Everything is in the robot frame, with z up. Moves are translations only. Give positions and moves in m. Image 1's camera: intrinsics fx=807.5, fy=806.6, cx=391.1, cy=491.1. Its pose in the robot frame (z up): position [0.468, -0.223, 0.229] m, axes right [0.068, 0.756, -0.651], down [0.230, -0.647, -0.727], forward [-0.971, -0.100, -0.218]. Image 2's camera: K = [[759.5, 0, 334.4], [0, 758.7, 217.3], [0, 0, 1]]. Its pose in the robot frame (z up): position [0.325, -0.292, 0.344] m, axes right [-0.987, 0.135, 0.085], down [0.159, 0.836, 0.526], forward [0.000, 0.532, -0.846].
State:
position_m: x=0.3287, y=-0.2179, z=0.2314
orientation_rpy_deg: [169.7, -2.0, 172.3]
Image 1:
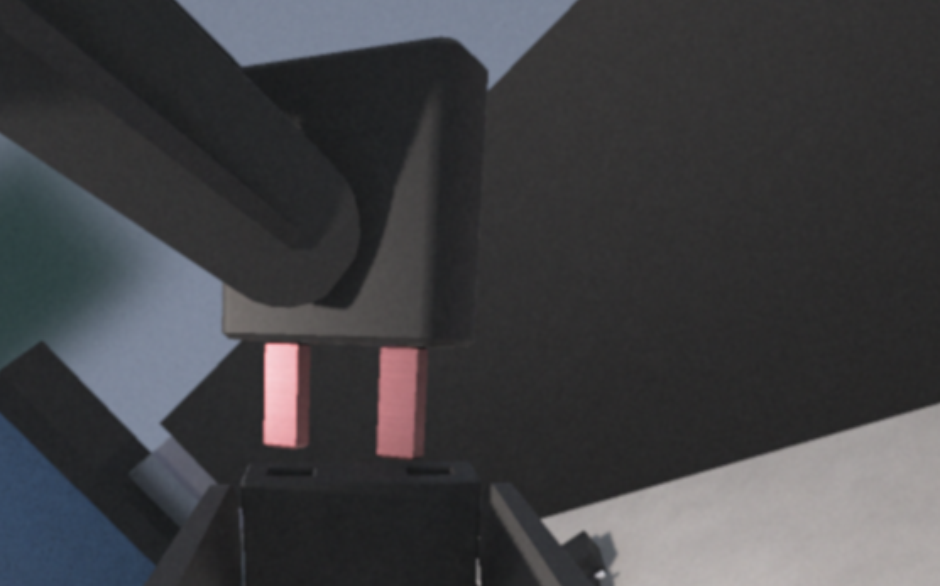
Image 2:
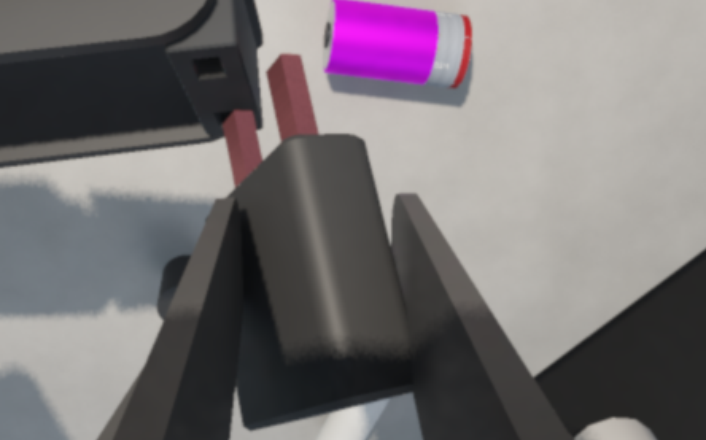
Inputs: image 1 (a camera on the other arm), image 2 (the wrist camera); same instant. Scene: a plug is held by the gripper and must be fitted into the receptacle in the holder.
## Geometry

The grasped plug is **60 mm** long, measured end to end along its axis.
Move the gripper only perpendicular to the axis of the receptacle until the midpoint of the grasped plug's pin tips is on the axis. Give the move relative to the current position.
x=0.0077, y=0.0021, z=-0.0023
